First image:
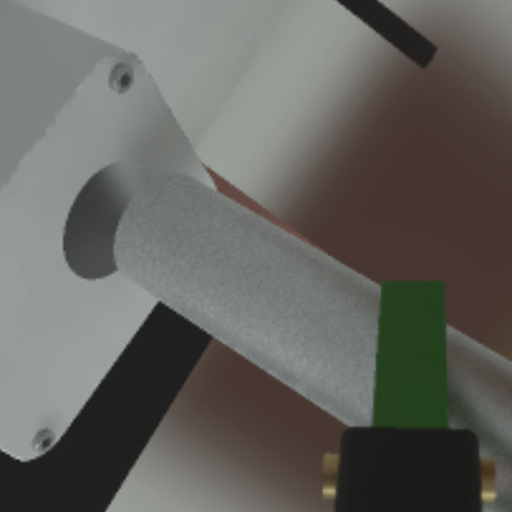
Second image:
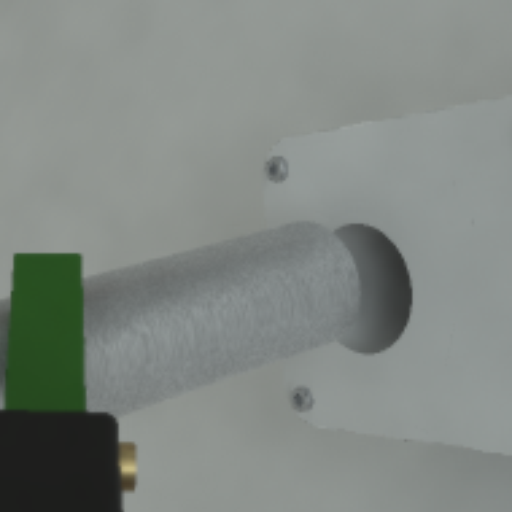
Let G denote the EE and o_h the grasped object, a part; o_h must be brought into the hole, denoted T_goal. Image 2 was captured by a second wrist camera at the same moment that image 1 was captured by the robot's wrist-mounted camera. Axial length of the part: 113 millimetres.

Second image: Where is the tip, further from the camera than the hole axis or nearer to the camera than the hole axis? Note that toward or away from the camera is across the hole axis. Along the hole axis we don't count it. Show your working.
The second image: tip at (308, 283), hole at (359, 289)
The first image: tip at (161, 229), hole at (110, 221)
Let g be the gap along the axis, d the offset away from the second image's camera, and s the offset downward in the second image
s ≈ -2.8 mm
In the second image it looks 8.0 mm out along the axis: 0.71 g + 0.7 d + 0.01 s = 8.0
In the first image it looks -2.9 mm across the axis (down is positive): -0.99 d - 0.13 s = -2.9
Solving: g = 8.1 mm, d = 3.3 mm
Final answer: further

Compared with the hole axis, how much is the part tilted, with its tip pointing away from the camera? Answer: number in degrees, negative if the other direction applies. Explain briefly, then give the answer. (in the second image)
Tip at (308, 283)
30 mm back along its center line: (181, 322)
If it were straight, that would be at (169, 312)
The difference has a component of 8.7 px nearer to the camera
At about 3.7 px/mm, that's 8.7 / 3.7 = 2.4 mm
Its back end leans asin(2.4 / 30) = 5° that way, so its tip points further from the camera
Final answer: 5

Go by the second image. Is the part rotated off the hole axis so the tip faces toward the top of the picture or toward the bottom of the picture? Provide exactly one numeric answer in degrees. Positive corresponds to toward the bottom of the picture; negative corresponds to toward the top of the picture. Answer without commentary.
-4

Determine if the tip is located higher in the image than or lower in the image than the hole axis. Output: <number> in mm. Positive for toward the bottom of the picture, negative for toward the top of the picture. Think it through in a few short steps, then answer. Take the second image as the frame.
Tip at (308, 283), hole at (359, 289)
Gap along the axis ≈ 8.1 mm
Pushed straight in, it lands at (343, 276)
Its miss has a component of 15.9 px toward the top of the picture
Scale that way ≈ 5.71 px/mm
Offset = 15.9 / 5.71 = 2.8 mm
Final answer: -2.8

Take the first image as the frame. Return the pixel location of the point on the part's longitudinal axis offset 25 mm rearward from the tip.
(262, 292)

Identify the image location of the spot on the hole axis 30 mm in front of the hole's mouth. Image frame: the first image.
(242, 289)

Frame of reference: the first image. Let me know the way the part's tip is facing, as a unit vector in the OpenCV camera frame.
[-0.77, -0.49, 0.41]

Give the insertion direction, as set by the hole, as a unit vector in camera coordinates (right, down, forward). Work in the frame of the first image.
[-0.83, -0.44, 0.34]

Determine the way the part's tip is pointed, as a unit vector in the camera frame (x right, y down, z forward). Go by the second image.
[0.82, -0.25, 0.52]

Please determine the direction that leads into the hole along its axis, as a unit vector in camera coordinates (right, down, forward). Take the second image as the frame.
[0.87, -0.19, 0.45]

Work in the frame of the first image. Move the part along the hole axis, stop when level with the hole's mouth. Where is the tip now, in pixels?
(127, 211)

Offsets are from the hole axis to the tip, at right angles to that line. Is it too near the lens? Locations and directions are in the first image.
No
